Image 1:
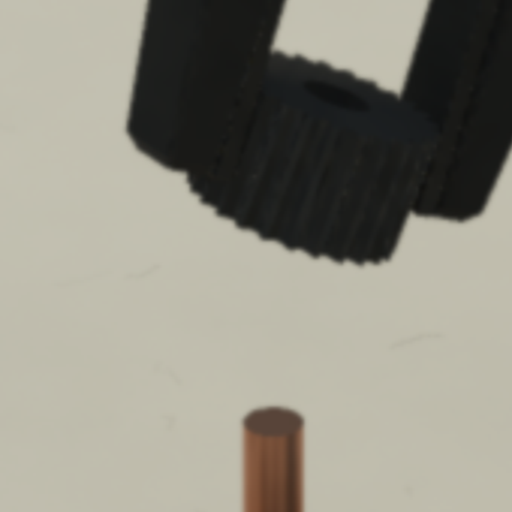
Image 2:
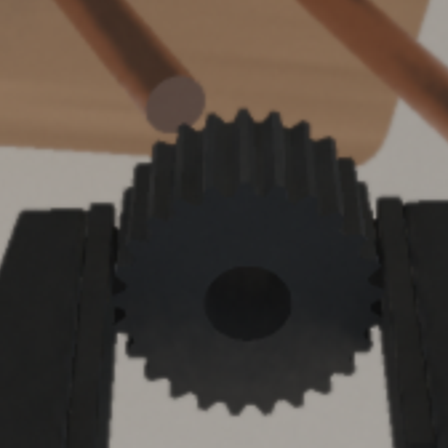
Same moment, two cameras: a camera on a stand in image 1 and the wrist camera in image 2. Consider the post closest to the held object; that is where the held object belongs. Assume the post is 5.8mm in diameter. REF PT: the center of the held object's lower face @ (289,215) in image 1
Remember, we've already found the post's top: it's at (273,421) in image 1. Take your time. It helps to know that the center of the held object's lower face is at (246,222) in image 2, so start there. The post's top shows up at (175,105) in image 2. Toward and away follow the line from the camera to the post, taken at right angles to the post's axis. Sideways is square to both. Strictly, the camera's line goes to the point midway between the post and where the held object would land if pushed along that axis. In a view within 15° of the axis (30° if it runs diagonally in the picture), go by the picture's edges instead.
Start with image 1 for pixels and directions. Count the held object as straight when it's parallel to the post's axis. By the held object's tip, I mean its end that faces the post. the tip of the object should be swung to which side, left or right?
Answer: right

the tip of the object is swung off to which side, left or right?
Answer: left

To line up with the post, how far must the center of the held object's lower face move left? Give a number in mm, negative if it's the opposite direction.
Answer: +2

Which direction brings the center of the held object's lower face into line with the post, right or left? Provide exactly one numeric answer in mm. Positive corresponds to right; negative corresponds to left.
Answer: -2

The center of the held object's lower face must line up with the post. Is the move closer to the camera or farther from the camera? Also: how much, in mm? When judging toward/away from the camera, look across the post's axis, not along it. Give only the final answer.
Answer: 1 mm closer

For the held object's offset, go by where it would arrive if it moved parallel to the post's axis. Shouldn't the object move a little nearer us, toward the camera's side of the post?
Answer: Yes

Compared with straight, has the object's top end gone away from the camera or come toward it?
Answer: Away
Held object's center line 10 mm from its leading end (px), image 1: (327,119)
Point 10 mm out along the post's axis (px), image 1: (273,328)
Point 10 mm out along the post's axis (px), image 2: (216,154)
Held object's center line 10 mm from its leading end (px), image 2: (247,287)
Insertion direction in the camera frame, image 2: [-0.39, -0.43, 0.81]
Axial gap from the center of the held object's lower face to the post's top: 21 mm
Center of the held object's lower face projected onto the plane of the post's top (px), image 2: (157,111)
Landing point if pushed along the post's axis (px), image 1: (289,416)
